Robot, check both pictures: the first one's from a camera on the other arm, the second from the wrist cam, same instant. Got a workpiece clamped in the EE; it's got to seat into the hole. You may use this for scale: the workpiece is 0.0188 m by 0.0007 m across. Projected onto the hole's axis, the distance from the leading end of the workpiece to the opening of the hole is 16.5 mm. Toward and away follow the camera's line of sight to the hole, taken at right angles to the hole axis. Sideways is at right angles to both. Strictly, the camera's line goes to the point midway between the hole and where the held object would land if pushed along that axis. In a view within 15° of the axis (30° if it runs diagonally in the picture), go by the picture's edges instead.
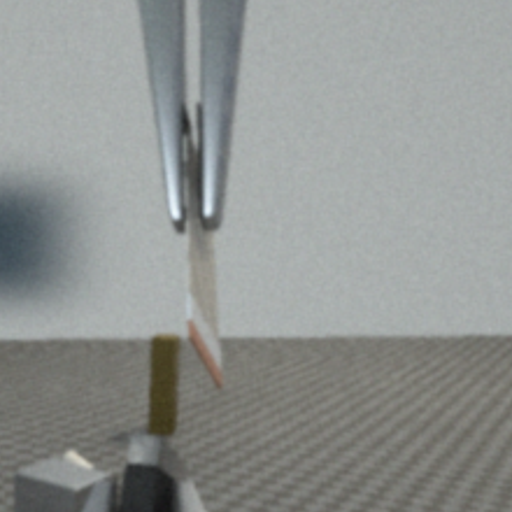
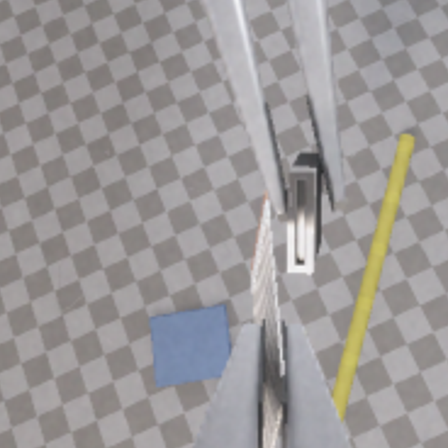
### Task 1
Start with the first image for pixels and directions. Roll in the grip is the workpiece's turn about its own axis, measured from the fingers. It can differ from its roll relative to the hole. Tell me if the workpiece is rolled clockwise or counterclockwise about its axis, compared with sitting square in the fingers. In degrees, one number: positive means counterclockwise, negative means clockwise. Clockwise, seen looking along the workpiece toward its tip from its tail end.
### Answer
-9

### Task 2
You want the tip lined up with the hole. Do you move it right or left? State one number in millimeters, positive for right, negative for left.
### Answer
-6

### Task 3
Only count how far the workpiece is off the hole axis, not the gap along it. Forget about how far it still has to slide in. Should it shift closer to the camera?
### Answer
No

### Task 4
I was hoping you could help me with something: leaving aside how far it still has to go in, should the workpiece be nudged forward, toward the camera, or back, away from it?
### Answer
back

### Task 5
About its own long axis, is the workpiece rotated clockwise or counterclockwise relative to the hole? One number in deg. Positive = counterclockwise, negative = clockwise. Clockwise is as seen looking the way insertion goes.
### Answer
-10

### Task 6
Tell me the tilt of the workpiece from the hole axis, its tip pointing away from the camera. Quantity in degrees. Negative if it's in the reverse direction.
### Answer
-17

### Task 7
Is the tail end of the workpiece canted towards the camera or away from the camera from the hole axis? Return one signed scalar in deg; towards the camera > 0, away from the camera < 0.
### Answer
-17
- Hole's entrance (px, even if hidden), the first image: [160, 450]
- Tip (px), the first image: [206, 364]
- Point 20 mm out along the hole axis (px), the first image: [174, 349]
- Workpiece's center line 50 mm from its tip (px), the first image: [198, 182]
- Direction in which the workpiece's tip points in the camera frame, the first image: [-0.02, 0.78, -0.62]
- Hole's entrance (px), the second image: [300, 222]
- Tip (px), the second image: [259, 229]
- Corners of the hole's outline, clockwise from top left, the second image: [297, 180], [305, 180], [304, 264], [295, 264]
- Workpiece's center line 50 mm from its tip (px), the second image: [270, 394]
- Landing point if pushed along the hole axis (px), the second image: [270, 210]
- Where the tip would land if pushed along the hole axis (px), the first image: [195, 451]
